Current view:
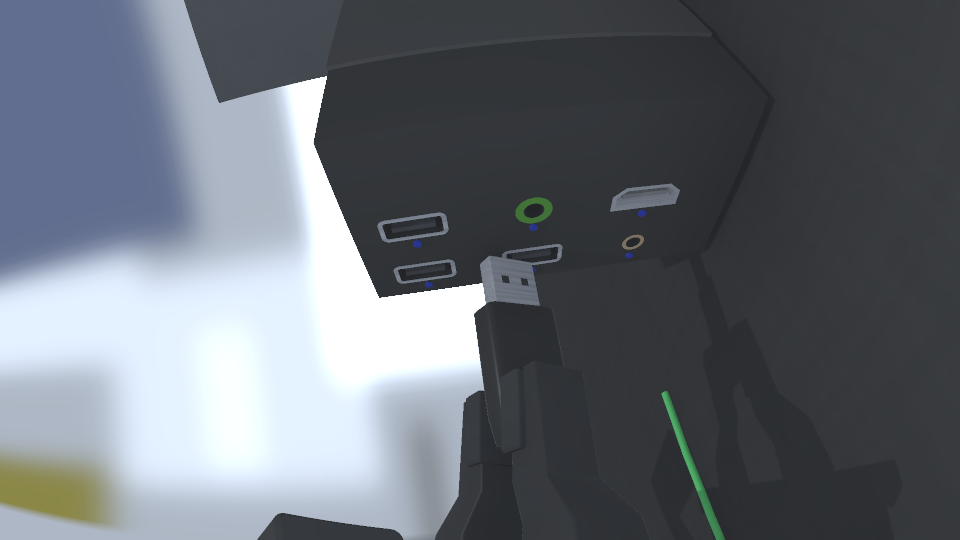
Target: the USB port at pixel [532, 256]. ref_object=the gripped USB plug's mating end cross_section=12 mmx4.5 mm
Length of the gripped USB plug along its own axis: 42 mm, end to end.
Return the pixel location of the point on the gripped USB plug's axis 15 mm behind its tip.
(516, 322)
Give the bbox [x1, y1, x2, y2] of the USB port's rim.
[506, 246, 558, 266]
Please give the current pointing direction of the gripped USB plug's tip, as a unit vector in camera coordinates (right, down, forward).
[-0.13, -0.89, 0.44]
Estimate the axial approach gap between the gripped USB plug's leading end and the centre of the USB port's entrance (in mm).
2.1
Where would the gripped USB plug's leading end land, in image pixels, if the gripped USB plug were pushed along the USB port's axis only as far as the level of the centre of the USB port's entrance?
(504, 255)
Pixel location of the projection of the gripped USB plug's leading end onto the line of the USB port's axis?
(533, 263)
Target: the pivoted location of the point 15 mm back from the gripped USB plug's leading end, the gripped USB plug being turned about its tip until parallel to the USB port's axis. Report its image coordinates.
(516, 318)
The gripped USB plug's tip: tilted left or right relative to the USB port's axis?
right
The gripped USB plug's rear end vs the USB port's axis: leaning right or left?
left
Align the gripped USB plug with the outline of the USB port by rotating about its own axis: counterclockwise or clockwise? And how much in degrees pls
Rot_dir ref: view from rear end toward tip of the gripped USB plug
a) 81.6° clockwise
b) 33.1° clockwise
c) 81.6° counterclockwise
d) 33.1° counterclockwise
d
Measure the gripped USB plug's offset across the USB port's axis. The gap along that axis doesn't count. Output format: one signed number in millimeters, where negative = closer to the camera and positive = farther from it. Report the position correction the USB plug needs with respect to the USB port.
2.8
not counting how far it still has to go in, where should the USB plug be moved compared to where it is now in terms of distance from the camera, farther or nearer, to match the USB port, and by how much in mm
farther, 2.8 mm
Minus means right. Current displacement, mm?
6.4 mm
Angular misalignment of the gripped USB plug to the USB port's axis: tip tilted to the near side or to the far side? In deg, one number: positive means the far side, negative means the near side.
-8.7
